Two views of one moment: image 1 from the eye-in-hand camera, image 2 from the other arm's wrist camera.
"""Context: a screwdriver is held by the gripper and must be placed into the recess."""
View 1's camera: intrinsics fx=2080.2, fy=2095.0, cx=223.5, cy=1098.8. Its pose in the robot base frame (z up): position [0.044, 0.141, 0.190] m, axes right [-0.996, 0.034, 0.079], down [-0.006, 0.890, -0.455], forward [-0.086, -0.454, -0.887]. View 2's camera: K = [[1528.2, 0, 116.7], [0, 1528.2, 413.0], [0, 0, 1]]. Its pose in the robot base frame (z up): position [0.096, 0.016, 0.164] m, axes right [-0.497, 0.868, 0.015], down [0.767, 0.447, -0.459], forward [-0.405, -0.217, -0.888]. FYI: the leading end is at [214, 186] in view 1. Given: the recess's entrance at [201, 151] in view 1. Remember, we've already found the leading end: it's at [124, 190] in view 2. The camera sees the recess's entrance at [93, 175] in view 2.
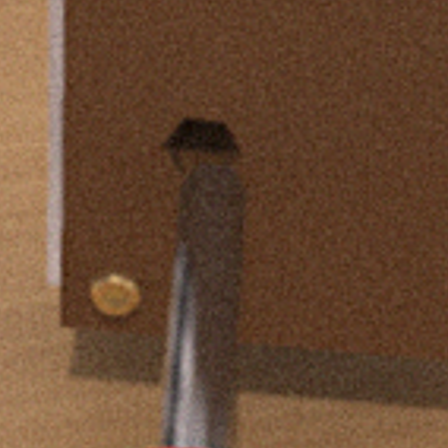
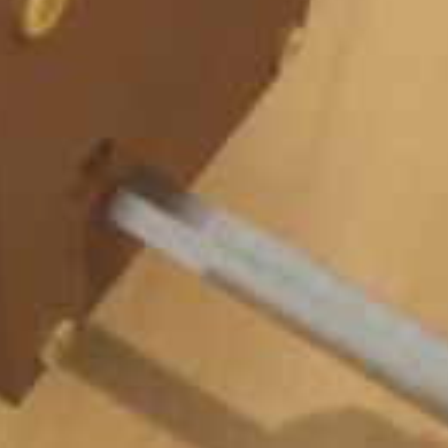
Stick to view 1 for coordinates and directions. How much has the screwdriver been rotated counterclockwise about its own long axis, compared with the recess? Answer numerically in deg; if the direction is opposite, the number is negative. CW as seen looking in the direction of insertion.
0.0
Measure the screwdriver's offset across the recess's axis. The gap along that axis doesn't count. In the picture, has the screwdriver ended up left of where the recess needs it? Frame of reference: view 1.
No
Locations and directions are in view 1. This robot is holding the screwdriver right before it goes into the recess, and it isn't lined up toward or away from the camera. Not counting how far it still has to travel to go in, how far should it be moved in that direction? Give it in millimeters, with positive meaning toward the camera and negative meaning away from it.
+2 mm
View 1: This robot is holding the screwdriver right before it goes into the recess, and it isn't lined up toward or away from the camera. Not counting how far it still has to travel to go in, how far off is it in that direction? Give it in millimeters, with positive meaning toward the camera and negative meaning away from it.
-2 mm
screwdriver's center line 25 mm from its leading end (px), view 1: [197, 389]
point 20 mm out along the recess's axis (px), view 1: [193, 308]
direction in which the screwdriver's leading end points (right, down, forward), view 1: [0.06, -0.89, 0.45]
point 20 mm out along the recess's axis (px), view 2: [299, 289]
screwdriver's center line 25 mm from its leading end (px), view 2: [377, 340]
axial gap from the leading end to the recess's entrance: 2 mm
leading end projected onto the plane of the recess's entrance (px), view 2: [102, 178]
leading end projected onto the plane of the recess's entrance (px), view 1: [214, 170]
